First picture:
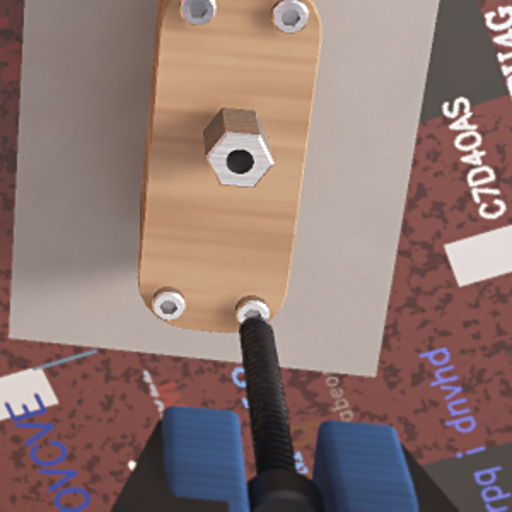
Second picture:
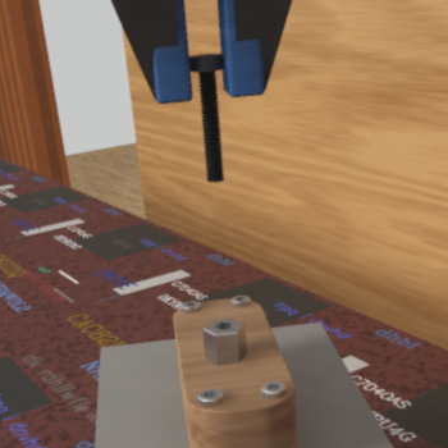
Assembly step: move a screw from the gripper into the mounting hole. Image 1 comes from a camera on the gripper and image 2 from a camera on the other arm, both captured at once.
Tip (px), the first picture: (255, 329)
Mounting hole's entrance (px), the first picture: (239, 161)
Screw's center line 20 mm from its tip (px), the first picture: (277, 476)
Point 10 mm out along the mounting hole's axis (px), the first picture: (246, 198)
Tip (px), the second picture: (215, 180)
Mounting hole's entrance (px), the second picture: (223, 325)
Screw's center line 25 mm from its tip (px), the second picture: (205, 58)
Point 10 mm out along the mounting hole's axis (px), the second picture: (220, 286)
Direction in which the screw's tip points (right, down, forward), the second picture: [0.06, 0.88, 0.48]
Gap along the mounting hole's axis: 34.2 mm
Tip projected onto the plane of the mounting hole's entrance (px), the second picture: (226, 322)
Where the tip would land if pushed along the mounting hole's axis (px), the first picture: (232, 171)
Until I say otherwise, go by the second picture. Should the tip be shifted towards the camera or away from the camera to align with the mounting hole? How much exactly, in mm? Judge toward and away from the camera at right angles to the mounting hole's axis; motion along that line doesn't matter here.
Towards, 1.9 mm
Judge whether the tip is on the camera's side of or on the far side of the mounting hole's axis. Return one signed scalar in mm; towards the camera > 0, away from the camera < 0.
-1.9
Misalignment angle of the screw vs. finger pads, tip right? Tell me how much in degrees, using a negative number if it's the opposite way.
0
